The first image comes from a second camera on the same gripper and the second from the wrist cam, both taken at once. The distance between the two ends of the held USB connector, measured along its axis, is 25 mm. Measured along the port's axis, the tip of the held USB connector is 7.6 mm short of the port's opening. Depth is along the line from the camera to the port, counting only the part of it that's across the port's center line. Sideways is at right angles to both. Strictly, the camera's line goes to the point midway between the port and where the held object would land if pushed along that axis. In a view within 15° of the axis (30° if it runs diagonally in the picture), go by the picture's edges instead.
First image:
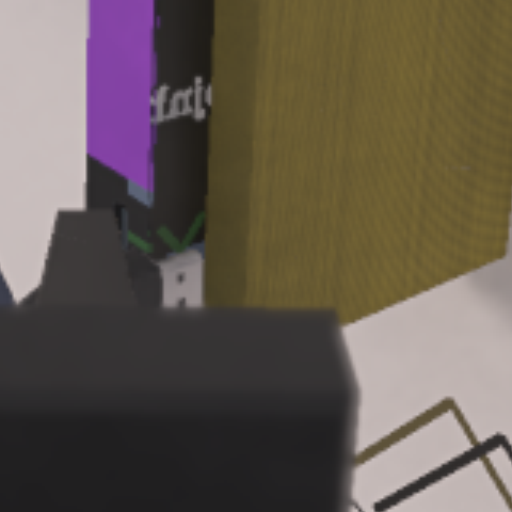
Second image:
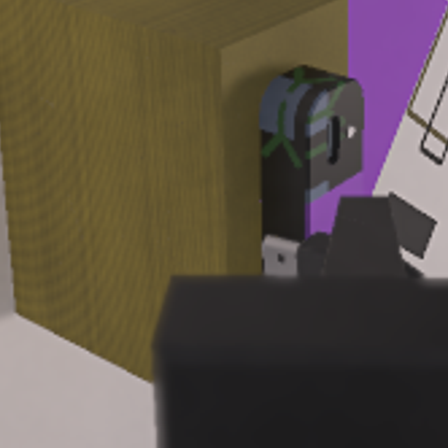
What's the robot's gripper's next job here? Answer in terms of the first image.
Swing the held USB connector's tail end 7.1 degrees toward the viewer, pivoting on its tip. Shift the held USB connector 9 mm toward the top of the picture and 26 mm away from the viewer. Then slide it straight in.
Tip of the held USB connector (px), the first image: (198, 278)
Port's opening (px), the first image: (119, 230)
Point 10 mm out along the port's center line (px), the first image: (62, 250)
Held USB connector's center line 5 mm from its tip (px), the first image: (164, 289)
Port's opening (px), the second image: (333, 140)
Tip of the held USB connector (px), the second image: (267, 260)
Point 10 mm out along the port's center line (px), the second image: (382, 156)
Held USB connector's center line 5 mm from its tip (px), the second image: (296, 268)
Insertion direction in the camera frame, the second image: [-0.81, -0.19, 0.56]
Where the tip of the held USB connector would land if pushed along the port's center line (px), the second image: (229, 245)
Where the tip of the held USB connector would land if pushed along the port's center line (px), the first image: (244, 260)

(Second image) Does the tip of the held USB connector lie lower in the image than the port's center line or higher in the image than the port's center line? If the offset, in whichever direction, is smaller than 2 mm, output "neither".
Lower

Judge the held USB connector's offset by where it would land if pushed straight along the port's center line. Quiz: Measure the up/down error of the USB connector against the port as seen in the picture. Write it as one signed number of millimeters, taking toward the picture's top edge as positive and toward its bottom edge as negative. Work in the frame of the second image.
-21 mm

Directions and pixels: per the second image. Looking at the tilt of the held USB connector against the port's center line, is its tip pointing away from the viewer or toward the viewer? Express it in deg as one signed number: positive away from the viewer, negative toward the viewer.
-3.9
